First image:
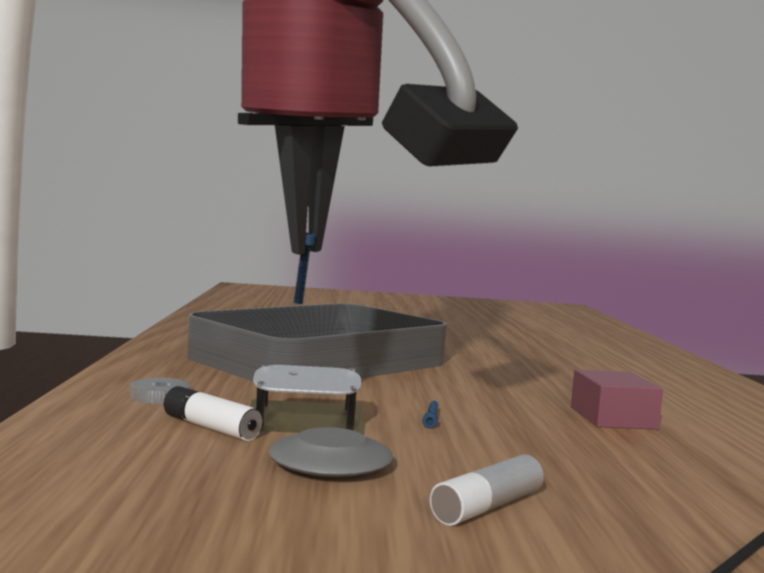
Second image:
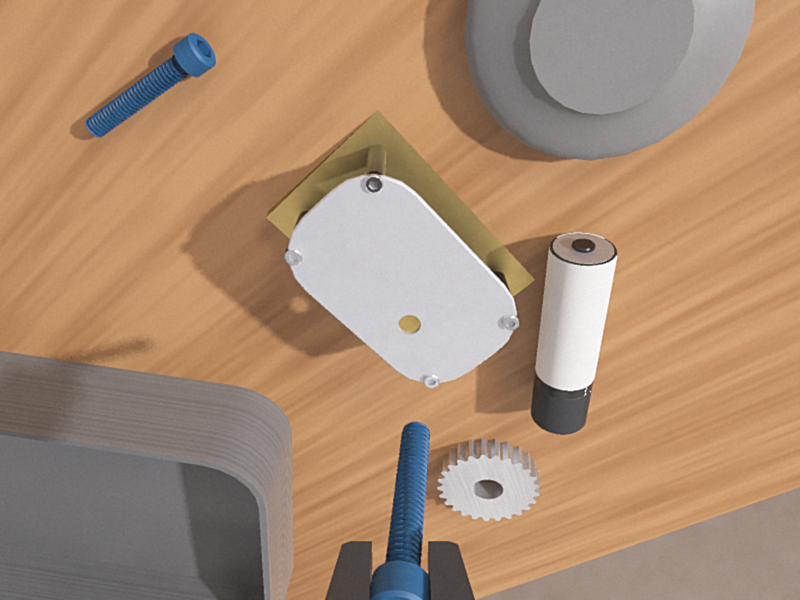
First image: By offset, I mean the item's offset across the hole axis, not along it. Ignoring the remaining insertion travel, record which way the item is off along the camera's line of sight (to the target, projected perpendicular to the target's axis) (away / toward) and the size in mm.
Toward, 1 mm

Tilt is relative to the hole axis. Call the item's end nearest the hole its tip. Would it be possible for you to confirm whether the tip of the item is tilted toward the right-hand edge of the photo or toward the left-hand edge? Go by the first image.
It is tilted toward the left-hand edge.

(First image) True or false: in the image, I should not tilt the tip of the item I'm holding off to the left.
True

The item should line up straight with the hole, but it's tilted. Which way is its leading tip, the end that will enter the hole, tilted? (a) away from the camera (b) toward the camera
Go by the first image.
b

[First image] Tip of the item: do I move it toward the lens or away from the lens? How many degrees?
Away from the lens, 3°

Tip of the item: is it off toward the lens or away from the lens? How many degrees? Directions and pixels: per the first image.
Toward the lens, 3°
